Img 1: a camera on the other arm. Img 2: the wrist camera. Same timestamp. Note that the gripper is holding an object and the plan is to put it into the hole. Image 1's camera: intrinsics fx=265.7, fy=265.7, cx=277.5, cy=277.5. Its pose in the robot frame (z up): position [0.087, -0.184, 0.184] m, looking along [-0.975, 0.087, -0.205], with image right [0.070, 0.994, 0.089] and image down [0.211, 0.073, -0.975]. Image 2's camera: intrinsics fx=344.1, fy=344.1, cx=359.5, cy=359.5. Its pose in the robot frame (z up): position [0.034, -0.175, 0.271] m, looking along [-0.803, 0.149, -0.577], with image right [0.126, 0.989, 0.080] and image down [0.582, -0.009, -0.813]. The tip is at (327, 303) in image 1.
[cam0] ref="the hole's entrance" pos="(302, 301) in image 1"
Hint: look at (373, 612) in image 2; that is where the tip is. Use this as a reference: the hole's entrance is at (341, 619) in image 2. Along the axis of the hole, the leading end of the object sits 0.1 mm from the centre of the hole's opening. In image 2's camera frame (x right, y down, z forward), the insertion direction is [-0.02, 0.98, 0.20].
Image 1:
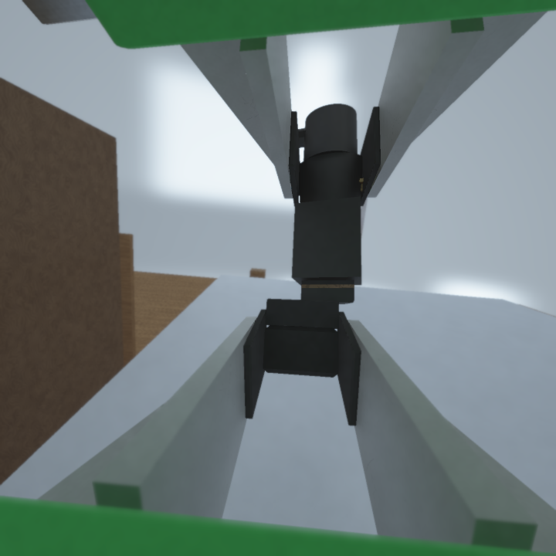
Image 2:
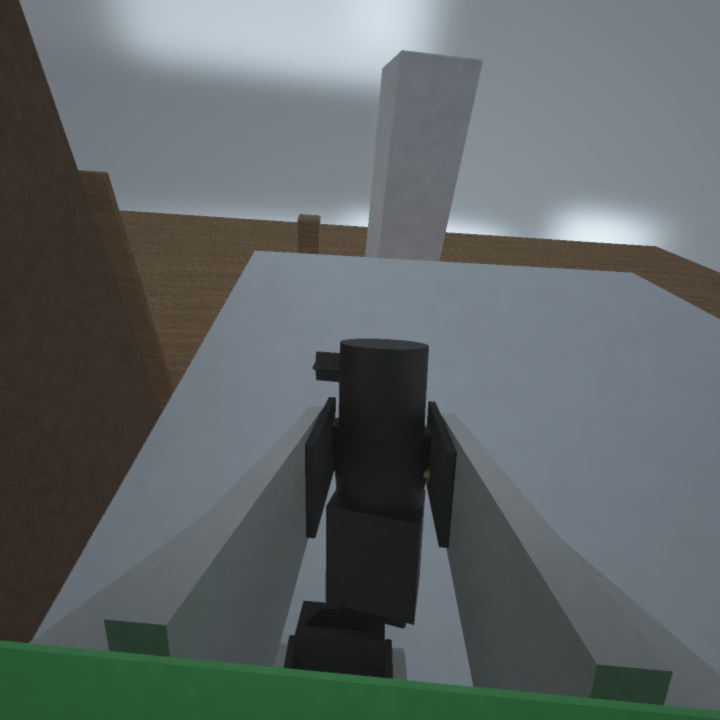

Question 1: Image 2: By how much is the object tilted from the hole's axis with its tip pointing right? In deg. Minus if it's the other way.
0
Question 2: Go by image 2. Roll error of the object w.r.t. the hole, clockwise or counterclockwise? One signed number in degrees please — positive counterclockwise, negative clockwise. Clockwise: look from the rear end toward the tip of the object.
-11
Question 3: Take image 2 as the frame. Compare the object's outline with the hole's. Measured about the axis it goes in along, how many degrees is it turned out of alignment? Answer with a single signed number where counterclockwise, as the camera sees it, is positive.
-11 degrees
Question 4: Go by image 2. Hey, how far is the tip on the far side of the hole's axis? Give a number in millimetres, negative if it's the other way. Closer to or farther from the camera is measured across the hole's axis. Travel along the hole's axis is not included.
2
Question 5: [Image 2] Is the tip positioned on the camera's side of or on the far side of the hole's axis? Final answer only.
far side
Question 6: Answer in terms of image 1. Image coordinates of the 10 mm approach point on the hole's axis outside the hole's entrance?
(303, 273)
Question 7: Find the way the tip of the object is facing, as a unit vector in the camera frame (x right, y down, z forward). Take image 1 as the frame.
[-0.05, 0.98, -0.21]
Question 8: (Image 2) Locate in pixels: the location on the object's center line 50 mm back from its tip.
(379, 448)
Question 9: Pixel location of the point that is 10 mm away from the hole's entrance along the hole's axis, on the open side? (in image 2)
(342, 588)
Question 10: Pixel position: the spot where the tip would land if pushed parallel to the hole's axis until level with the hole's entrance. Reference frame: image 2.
(373, 613)
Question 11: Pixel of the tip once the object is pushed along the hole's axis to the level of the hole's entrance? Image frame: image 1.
(327, 303)
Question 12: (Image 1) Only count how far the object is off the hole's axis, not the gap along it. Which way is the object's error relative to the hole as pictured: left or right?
Right
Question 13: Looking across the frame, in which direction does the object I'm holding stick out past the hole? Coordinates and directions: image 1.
To the right.
